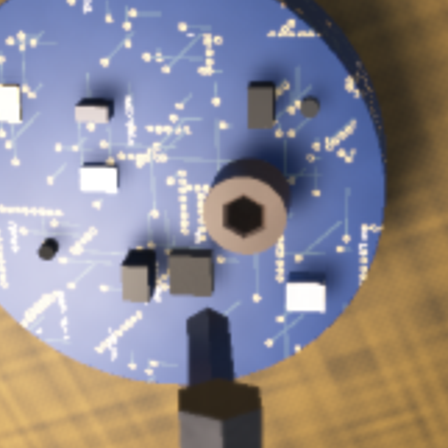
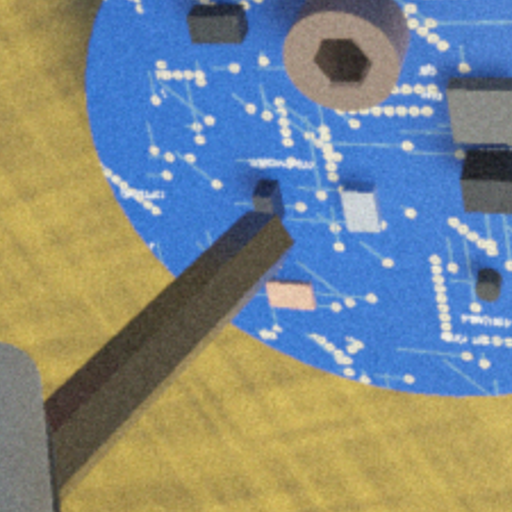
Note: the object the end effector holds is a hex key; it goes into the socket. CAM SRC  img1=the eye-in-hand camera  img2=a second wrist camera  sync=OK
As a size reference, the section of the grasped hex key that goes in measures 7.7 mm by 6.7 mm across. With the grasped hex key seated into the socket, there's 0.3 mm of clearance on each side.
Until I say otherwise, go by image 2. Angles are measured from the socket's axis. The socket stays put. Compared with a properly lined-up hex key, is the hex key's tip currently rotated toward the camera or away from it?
The tip is rotated 6° away from the camera.

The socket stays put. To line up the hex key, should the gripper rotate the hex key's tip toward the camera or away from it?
Rotate the tip 6° toward the camera.

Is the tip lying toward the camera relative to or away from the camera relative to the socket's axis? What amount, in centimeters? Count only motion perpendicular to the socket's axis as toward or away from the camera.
0.00 cm

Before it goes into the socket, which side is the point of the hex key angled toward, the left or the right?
It's angled toward the right.
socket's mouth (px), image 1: [244, 216]
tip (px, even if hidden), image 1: [208, 327]
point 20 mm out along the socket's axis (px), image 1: [229, 262]
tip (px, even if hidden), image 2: [266, 236]
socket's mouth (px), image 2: [339, 62]
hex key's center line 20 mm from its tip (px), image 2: [191, 311]
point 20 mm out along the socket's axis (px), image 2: [309, 134]
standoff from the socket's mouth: 4.29 cm
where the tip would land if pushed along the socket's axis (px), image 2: [339, 62]
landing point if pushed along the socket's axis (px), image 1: [244, 216]
